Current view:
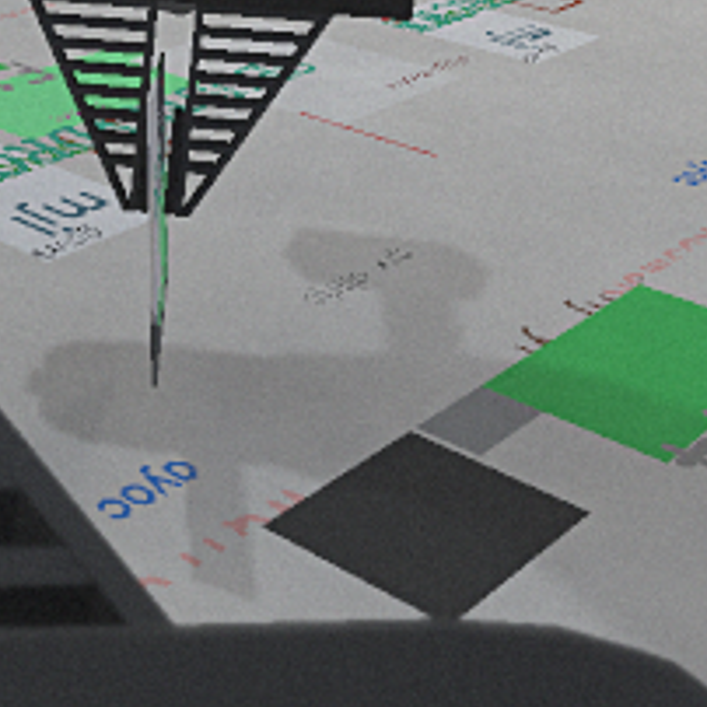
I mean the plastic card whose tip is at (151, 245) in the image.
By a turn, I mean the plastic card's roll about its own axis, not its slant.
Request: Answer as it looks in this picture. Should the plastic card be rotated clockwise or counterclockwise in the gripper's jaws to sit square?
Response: Clockwise

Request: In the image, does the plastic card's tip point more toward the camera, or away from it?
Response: Toward
